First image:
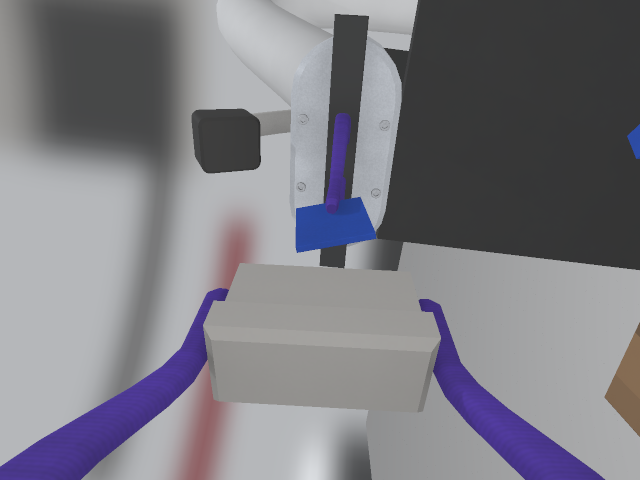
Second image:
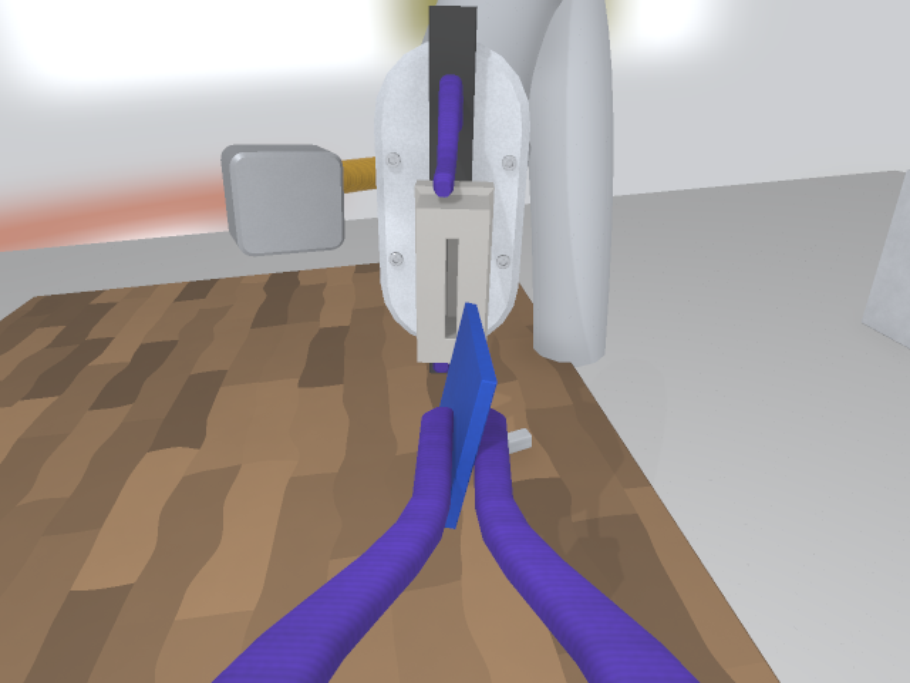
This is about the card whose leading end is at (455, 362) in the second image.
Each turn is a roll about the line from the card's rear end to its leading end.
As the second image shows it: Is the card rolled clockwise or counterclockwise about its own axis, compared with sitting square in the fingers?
Clockwise
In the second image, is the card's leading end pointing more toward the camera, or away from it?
Away
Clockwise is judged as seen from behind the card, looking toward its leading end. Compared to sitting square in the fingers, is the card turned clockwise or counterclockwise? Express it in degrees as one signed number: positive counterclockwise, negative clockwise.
-12.6
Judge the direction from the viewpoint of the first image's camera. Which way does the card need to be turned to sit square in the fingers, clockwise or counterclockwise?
Clockwise
